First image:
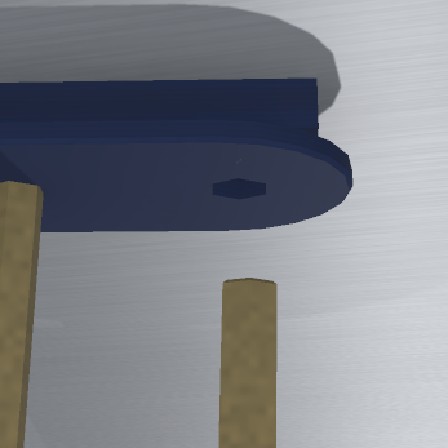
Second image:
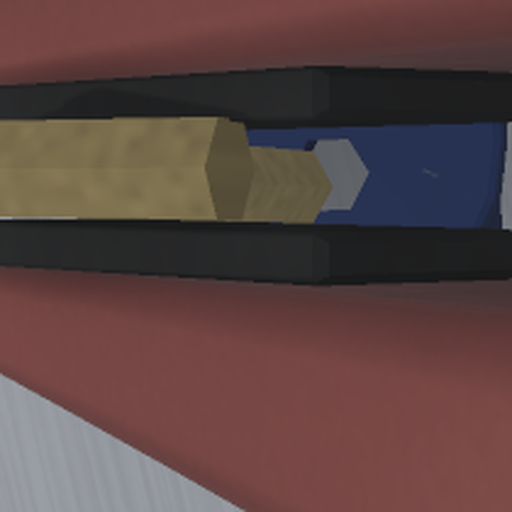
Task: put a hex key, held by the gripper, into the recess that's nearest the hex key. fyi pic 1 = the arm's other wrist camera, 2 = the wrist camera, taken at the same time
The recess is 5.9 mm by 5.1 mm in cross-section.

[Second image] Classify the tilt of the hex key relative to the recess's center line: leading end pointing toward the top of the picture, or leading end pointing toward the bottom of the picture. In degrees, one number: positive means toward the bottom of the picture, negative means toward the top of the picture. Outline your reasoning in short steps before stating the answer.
Leading end at [296, 187]
30 mm back along its center line: [80, 176]
If it were straight, that would be at [95, 186]
The difference has a component of 10.2 px toward the top of the picture
At about 17.84 px/mm, that's 10.2 / 17.84 = 0.6 mm
Its rear end leans asin(0.6 / 30) = 1° that way, so its leading end points toward the bottom of the picture
=> +1

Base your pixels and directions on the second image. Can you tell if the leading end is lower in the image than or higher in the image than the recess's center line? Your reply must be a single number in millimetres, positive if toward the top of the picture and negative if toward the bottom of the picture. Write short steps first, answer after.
Leading end at [296, 187], recess at [329, 174]
Gap along the axis ≈ 9.3 mm
Pushed straight in, it lands at [344, 187]
Its miss has a component of 12.5 px toward the bottom of the picture
Scale that way ≈ 14.03 px/mm
Offset = 12.5 / 14.03 = 0.9 mm
=> -0.9

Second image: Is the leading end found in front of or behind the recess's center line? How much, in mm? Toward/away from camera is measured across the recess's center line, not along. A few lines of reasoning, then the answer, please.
The second image: leading end at [296, 187], recess at [329, 174]
The first image: leading end at [249, 283], recess at [238, 189]
Let g be the gap along the axis, d the offset away from the second image's camera, and s the offset downward in the second image
s ≈ 0.9 mm
In the second image it looks 2.1 mm out along the axis: 0.35 g + 0.94 d - 0.01 s = 2.1
In the first image it looks 8.4 mm out along the axis: 0.94 g + 0.34 d + 0.01 s = 8.4
Solving: g = 9.4 mm, d = -1.2 mm
=> 1.2 mm in front

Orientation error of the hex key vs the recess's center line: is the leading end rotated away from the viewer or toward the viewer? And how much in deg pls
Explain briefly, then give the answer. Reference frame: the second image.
Leading end at [296, 187]
30 mm back along its center line: [80, 176]
If it were straight, that would be at [95, 186]
The difference has a component of 14.8 px away from the viewer
At about 16.07 px/mm, that's 14.8 / 16.07 = 0.9 mm
Its rear end leans asin(0.9 / 30) = 2° that way, so its leading end points toward the viewer
=> 2 degrees toward
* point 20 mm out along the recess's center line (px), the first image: [239, 409]
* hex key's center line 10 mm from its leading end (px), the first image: [247, 399]
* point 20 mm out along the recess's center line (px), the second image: [215, 172]
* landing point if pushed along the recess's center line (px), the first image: [248, 185]

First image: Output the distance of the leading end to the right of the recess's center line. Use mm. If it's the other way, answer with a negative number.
+0.9
